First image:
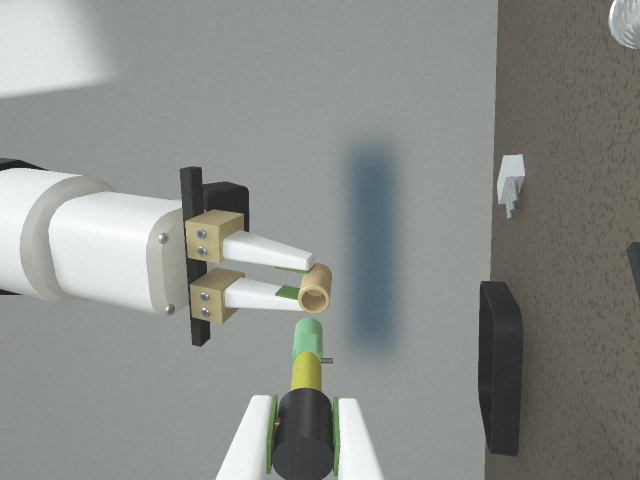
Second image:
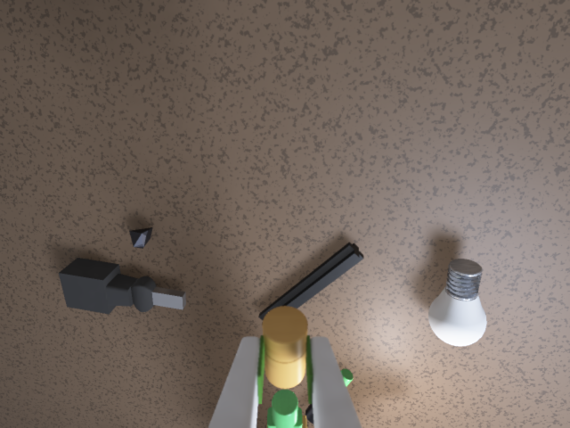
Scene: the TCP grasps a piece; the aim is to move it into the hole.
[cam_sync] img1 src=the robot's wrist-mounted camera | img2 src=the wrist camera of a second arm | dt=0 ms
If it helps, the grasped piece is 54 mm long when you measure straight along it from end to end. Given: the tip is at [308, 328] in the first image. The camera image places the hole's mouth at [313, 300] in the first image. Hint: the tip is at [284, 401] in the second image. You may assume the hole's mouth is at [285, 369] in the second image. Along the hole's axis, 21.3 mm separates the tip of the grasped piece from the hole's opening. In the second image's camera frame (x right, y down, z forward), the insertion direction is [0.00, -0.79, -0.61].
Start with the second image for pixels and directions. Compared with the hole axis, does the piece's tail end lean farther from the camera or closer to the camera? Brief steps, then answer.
Tip at [284, 401]
20 mm back along its center line: [284, 423]
If it were straight, that would be at [284, 426]
The difference has a component of 3.6 px farther from the camera
At about 2.7 px/mm, that's 3.6 / 2.7 = 1.3 mm
Its tail end leans asin(1.3 / 20) = 4° that way, so its tip points closer to the camera
So: farther
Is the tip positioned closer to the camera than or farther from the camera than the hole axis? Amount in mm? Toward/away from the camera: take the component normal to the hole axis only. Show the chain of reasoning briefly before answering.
The second image: tip at [284, 401], hole at [285, 369]
The first image: tip at [308, 328], hole at [313, 300]
Let g be the gap along the axis, d the offset away from the second image's camera, and s the offset to the right in the second image
s ≈ -0.1 mm
In the second image it looks 10.7 mm out along the axis: 0.5 g - 0.87 d = 10.7
In the first image it looks 0.0 mm across the axis (right is positive): 0.99 d - 0.11 s = 0.0
Solving: g = 21.4 mm, d = 0.0 mm
So: 0.0 mm
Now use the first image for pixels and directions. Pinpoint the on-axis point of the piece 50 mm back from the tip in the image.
[303, 445]
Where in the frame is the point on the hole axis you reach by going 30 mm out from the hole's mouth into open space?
[306, 342]
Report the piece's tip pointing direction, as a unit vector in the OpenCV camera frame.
[0.00, -0.35, 0.94]
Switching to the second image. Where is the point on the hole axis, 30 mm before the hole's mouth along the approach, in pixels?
[285, 413]
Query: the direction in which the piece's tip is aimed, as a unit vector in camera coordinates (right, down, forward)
[0.01, -0.75, -0.66]
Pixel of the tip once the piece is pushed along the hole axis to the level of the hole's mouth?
[284, 369]
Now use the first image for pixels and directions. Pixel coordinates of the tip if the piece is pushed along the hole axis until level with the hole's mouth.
[313, 300]
